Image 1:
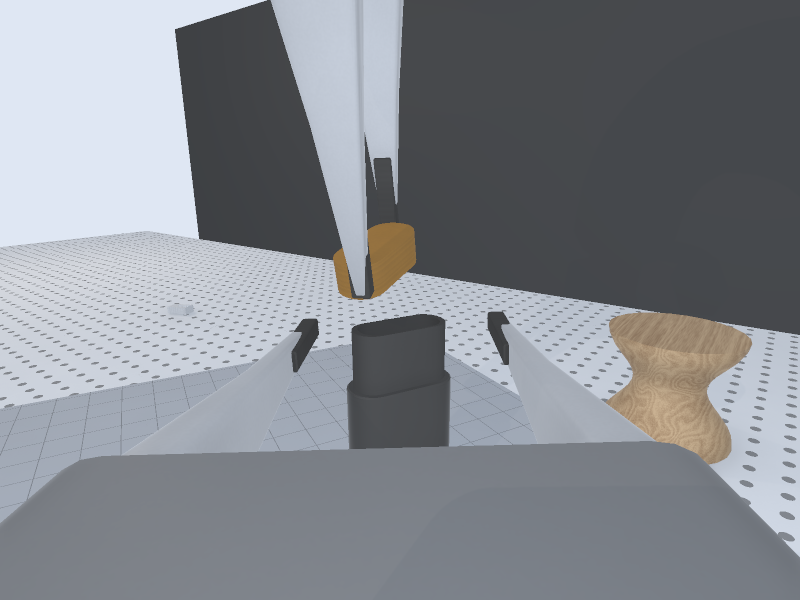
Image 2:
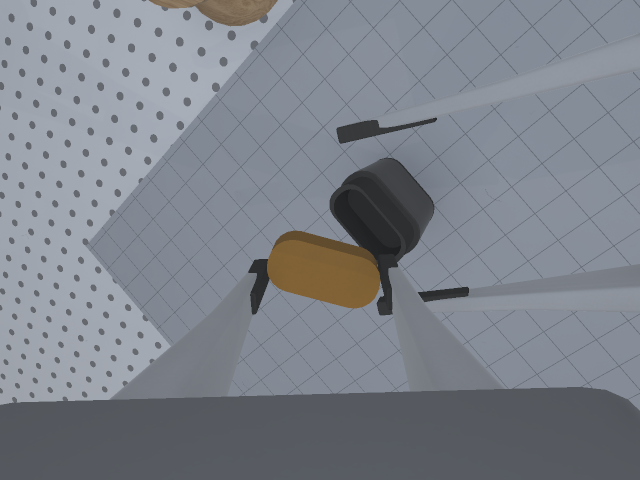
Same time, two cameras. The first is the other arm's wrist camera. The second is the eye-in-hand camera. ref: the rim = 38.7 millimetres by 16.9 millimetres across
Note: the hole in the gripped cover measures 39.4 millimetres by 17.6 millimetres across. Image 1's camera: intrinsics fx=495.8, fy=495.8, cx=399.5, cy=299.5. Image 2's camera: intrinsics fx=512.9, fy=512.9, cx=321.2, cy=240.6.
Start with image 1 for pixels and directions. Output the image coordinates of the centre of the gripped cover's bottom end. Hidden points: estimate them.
(378, 274)

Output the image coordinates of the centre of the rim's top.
(399, 324)

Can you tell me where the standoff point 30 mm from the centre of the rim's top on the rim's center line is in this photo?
(398, 248)

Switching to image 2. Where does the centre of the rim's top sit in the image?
(367, 225)

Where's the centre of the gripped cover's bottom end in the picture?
(324, 263)

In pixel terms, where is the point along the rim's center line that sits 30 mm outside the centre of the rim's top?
(348, 244)

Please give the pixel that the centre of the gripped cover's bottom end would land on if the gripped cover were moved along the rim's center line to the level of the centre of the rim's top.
(336, 251)

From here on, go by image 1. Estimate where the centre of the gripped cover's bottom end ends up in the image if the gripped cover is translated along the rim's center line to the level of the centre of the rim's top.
(379, 313)

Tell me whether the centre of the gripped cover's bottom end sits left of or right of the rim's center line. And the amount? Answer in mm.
Left, 8 mm

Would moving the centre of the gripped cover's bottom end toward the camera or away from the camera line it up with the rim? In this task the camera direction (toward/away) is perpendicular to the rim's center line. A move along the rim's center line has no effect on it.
Toward

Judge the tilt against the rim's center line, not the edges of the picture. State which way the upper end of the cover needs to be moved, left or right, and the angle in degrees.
Right, 5 degrees

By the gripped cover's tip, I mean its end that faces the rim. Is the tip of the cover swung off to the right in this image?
Yes.

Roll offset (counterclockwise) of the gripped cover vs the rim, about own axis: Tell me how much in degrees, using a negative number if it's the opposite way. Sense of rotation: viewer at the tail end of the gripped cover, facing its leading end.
+32

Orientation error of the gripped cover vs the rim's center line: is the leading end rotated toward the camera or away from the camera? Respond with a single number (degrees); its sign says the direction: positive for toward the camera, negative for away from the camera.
-15

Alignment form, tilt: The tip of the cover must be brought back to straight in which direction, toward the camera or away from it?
The tip must be brought back 15° toward the camera.

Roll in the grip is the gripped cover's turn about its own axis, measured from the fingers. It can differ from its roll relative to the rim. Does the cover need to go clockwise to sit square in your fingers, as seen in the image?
No

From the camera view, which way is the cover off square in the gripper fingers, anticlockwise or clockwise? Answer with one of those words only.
clockwise

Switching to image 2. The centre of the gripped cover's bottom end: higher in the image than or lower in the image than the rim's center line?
Lower

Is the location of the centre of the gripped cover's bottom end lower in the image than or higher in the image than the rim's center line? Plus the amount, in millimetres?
Lower, 12 mm
